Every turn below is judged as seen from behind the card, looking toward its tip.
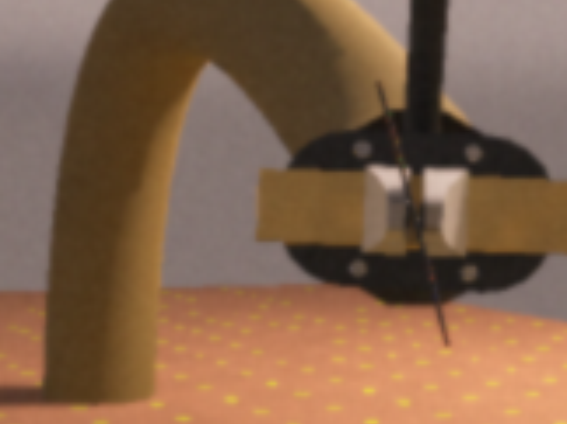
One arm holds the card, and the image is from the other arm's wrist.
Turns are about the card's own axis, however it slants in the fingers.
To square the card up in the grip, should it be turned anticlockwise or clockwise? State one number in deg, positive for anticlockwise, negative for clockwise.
17
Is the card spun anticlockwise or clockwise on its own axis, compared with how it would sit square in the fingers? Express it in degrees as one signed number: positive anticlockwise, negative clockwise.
-17
